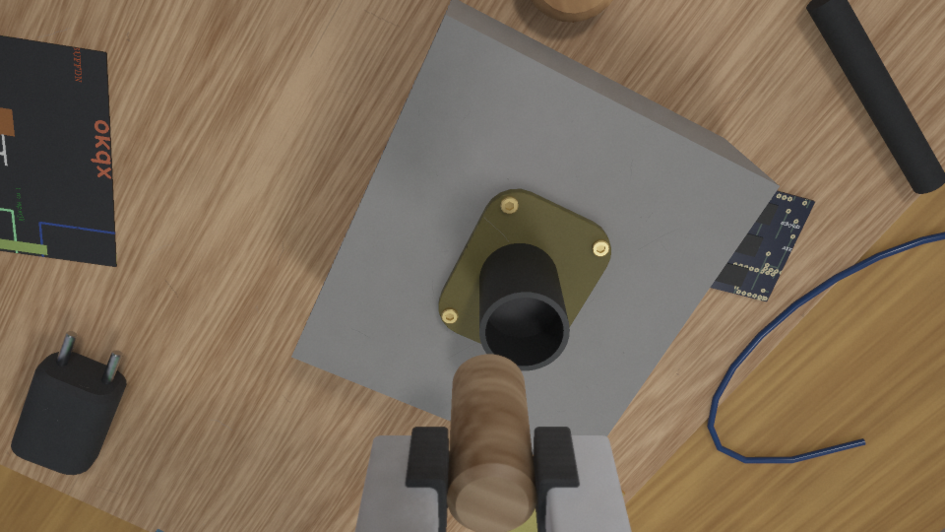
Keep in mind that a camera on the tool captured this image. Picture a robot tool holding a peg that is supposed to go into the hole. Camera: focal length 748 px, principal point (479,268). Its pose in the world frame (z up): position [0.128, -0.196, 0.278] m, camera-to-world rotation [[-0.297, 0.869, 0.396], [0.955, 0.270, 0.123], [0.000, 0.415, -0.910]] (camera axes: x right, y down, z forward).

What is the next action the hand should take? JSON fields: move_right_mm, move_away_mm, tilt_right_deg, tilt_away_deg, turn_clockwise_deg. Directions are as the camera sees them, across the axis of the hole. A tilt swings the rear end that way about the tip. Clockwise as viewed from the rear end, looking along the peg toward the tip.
{"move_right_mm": 10.1, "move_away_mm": 4.3, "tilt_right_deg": 0, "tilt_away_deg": 0, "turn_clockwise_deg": 0}
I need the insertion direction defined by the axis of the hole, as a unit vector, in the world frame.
[0.00, 0.00, -1.00]
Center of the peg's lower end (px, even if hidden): (488,381)
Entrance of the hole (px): (524,332)
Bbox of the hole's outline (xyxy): [485, 297, 563, 366]
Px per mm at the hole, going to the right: 3.6
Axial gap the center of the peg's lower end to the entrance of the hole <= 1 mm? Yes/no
No
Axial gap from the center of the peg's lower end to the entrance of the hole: 30.1 mm
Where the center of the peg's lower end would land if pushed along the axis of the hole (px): (487,321)
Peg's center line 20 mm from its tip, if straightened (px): (489,432)
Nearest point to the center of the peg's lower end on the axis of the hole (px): (531,393)
